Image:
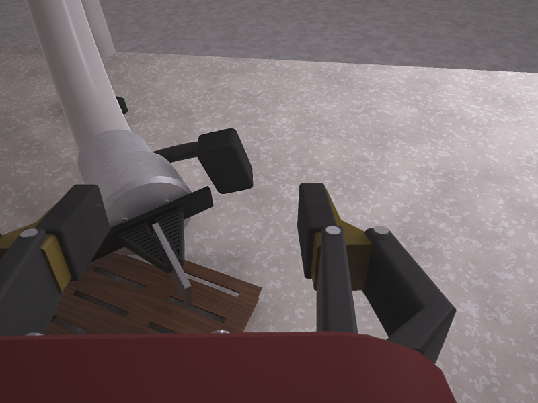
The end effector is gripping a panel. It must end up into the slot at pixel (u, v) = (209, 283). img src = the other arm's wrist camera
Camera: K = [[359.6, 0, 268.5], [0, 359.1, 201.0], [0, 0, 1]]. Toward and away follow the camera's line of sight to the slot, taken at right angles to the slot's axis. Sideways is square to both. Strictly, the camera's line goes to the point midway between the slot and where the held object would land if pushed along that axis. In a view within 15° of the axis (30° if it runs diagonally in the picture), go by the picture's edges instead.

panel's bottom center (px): (173, 275)
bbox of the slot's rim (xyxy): [180, 271, 240, 297]
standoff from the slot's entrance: 28.3 mm
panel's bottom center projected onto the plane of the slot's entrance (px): (180, 293)
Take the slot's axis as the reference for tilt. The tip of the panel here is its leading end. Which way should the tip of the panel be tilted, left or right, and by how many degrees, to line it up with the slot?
Right, 6 degrees
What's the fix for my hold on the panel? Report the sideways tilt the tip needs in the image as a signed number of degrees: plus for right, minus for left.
6°
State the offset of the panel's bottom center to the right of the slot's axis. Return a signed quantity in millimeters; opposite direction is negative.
-25.6
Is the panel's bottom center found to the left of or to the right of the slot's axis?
left
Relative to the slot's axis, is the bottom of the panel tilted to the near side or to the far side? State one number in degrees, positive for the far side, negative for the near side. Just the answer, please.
13
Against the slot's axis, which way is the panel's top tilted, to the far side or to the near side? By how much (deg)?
near side, 13°
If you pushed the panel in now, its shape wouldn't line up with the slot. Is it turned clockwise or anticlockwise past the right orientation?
It's turned clockwise past it.
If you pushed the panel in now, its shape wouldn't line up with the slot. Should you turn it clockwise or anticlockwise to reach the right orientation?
Turn it anticlockwise.
